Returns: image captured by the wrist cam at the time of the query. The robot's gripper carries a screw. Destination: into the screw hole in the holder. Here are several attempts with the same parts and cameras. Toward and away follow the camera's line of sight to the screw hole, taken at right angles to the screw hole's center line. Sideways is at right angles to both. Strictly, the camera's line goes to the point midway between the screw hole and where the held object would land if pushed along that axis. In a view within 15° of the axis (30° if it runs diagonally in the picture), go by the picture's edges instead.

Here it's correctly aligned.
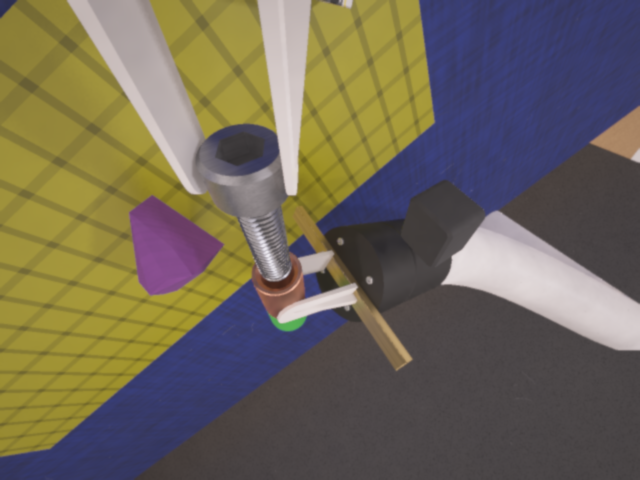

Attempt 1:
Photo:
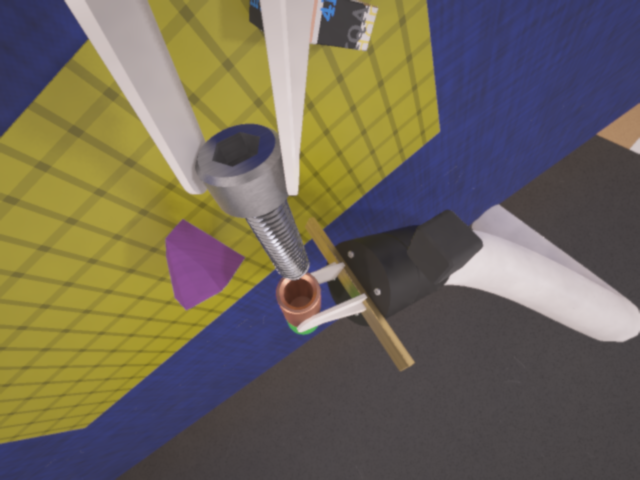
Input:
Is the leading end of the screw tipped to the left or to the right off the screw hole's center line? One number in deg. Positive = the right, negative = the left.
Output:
7
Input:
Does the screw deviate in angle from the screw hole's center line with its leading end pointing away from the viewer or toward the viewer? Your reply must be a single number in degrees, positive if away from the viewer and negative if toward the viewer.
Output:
-6
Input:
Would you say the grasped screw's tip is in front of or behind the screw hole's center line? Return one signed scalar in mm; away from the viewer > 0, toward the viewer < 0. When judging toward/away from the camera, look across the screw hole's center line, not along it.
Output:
4
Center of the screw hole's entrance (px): (298, 291)

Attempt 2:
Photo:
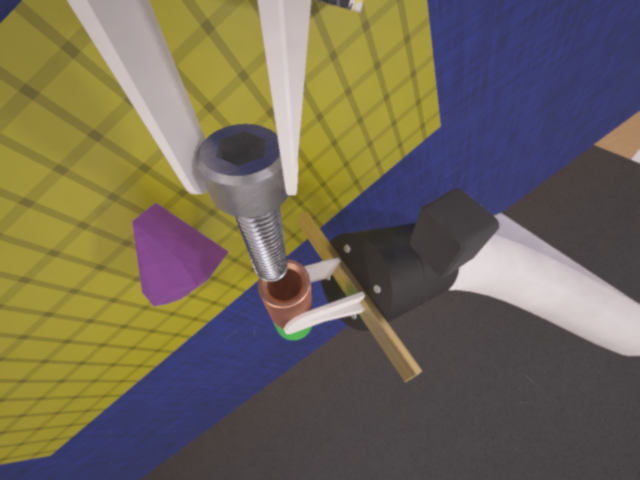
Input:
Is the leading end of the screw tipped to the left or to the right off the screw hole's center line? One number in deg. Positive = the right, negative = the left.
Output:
-2
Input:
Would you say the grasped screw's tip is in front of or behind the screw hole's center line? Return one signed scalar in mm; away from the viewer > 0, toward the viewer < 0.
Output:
7
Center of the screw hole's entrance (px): (284, 282)

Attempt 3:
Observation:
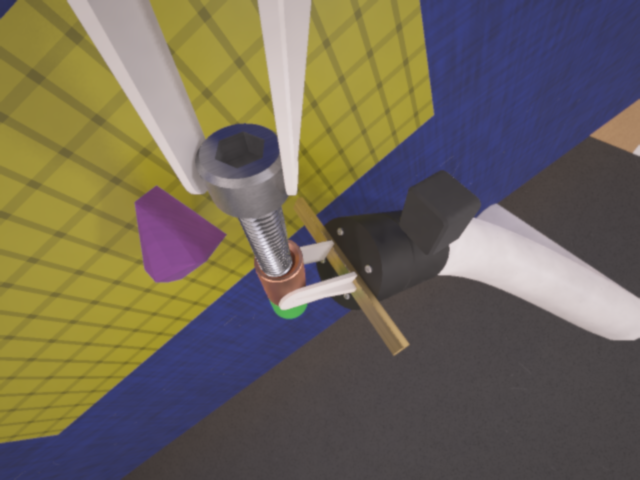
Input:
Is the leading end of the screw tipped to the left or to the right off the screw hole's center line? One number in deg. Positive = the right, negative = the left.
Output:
0
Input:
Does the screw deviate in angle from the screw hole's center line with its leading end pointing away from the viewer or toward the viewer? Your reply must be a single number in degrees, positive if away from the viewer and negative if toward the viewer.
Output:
1
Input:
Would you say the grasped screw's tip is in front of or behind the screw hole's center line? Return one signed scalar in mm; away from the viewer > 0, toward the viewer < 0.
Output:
-5
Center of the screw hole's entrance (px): (278, 258)

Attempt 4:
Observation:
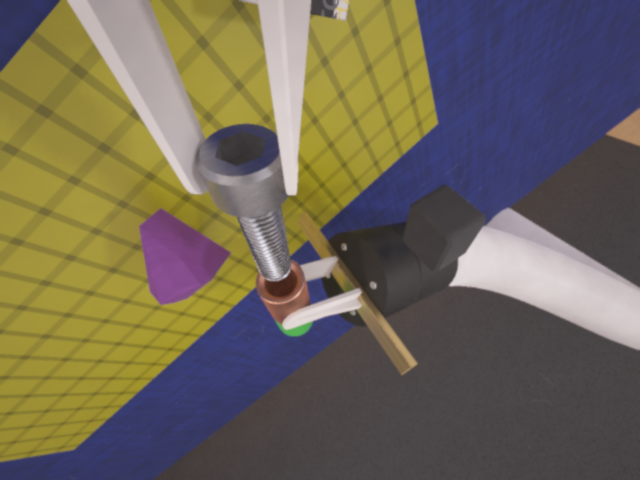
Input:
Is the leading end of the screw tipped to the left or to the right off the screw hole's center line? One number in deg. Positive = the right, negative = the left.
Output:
-2
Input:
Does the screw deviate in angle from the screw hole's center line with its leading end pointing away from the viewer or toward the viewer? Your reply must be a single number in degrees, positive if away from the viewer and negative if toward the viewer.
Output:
1
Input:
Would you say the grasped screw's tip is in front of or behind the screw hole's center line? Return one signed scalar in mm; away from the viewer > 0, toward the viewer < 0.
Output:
2
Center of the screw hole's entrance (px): (280, 279)

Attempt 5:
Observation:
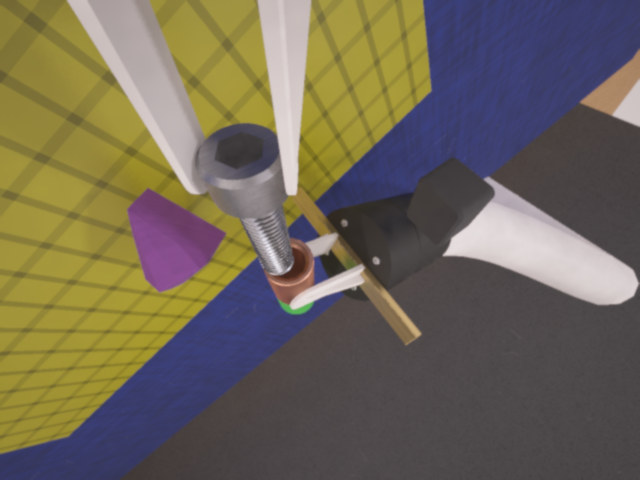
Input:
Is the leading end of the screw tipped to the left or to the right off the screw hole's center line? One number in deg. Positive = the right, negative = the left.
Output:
0
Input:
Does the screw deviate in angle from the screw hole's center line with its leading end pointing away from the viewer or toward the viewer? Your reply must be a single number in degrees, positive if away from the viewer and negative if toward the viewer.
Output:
-3
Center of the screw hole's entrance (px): (288, 260)

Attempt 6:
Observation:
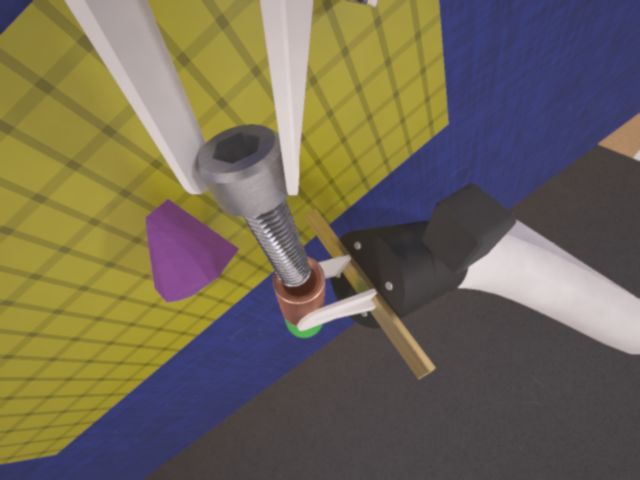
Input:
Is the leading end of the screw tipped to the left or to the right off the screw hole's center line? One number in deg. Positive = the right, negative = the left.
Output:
8
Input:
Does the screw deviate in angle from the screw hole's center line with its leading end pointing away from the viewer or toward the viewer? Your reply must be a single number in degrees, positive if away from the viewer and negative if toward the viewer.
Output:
-5
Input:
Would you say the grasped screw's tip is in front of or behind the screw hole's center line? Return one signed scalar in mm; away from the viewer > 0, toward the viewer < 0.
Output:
2
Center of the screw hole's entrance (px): (298, 278)
